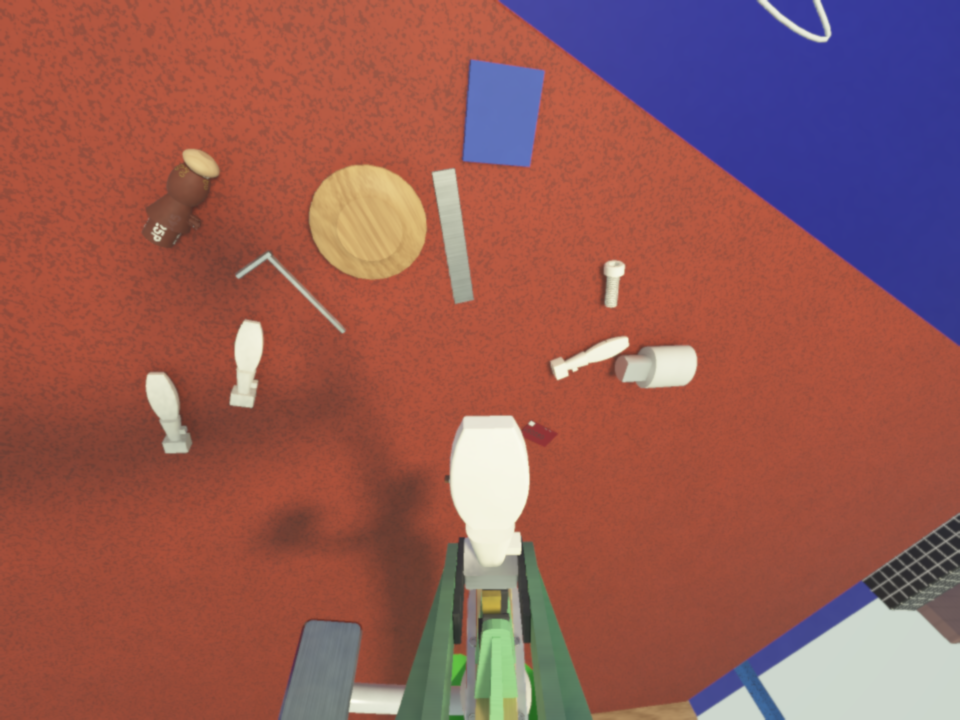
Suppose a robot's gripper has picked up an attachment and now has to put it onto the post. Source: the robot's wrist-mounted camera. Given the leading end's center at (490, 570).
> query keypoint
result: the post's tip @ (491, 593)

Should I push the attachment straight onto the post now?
Yes. It's lined up and straight, so slide it straight on.
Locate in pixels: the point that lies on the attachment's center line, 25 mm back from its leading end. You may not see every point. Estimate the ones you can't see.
(490, 534)
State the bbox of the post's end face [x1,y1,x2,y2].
[481, 590, 500, 596]
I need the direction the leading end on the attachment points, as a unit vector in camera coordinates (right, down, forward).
[0.01, 0.72, 0.69]
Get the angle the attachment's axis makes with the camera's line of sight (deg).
20
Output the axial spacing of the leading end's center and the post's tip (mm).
20.1
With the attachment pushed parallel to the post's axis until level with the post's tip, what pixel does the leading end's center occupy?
(491, 593)
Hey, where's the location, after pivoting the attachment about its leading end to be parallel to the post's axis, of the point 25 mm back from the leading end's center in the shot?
(490, 534)
